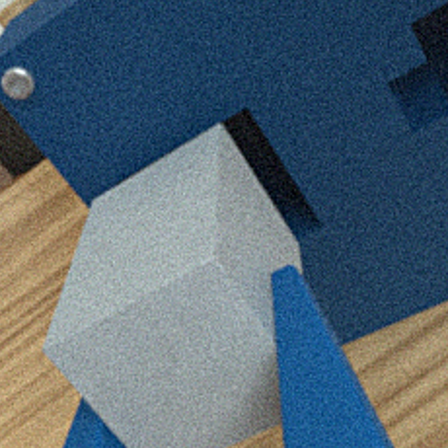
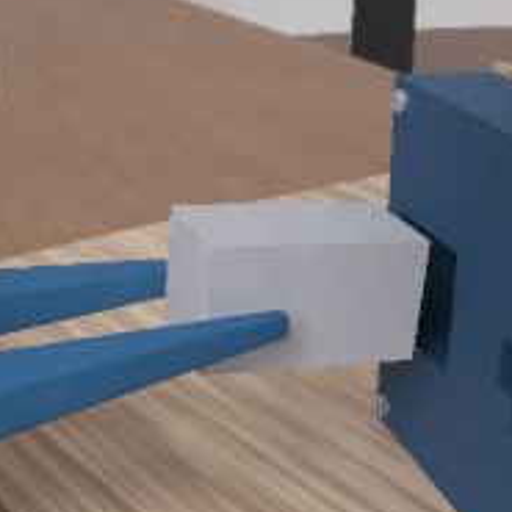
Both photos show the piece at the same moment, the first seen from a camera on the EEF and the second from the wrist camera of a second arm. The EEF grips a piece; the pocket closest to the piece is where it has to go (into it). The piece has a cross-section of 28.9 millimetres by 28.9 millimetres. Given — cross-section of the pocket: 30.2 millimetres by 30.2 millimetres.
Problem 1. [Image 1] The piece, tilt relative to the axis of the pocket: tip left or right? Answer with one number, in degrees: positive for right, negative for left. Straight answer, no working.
0
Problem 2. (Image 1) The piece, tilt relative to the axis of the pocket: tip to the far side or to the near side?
Far side
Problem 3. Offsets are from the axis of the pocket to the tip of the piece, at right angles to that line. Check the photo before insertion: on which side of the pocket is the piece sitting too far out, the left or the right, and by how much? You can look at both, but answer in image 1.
The left, 4.5 mm
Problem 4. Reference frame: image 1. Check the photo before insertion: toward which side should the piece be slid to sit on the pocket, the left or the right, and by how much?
The right, 4.5 mm
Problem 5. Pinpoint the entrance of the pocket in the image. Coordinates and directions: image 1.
(220, 205)
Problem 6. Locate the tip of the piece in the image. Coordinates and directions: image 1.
(196, 222)
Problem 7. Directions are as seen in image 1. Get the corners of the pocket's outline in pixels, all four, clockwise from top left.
(115, 184), (247, 107), (323, 226), (197, 289)
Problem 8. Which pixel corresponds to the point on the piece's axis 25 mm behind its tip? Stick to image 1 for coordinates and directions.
(190, 287)
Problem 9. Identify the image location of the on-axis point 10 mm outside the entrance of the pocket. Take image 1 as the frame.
(219, 232)
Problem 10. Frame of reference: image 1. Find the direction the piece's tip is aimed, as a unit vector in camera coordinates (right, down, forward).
[0.08, -0.56, 0.82]
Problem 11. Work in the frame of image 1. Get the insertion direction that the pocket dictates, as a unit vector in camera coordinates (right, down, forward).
[0.08, -0.64, 0.76]
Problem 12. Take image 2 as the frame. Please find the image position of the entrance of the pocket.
(423, 291)
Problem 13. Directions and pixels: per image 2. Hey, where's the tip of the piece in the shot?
(392, 278)
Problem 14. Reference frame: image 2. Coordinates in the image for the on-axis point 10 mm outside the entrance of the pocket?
(384, 295)
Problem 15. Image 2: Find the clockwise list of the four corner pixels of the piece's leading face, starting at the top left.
(374, 201), (430, 241), (412, 359), (359, 311)
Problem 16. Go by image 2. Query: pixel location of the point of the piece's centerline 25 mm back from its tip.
(295, 282)
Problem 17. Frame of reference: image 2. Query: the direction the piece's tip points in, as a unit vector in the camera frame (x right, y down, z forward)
[0.92, -0.08, 0.38]
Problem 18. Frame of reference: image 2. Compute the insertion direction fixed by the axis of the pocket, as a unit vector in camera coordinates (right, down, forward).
[0.94, -0.13, 0.30]
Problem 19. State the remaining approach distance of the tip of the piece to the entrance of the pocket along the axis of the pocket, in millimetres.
6.4 mm
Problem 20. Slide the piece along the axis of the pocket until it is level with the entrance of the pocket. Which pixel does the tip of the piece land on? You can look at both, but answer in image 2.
(417, 275)
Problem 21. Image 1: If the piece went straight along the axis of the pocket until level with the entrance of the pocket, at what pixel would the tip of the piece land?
(197, 205)
